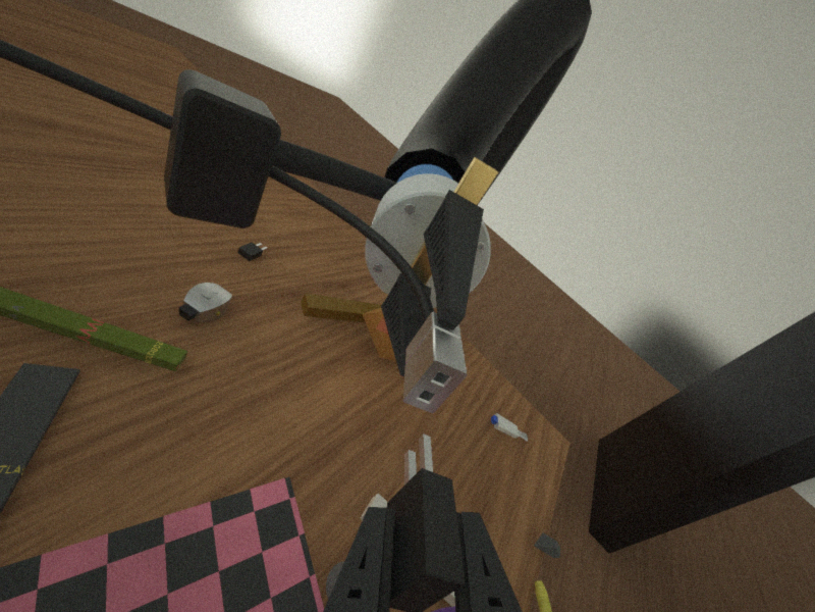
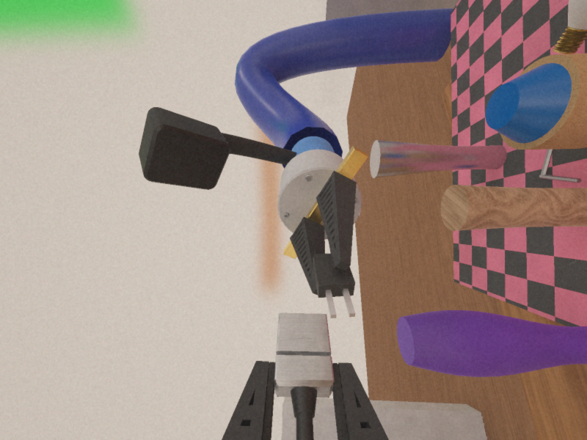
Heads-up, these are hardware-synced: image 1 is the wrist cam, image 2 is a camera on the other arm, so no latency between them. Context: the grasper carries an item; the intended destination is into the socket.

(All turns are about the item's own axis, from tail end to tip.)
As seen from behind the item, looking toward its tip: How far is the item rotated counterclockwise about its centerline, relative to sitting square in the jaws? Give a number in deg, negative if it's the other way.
-29.4
